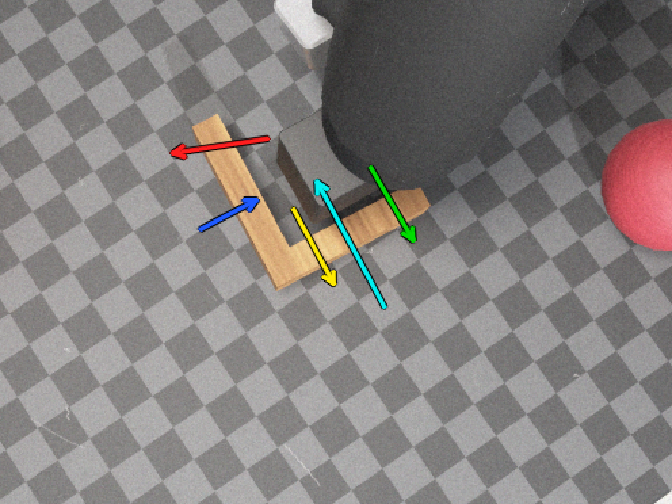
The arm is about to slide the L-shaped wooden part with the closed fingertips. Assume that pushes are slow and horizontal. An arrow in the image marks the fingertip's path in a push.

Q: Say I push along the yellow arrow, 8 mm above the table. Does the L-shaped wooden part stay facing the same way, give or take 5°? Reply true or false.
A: true
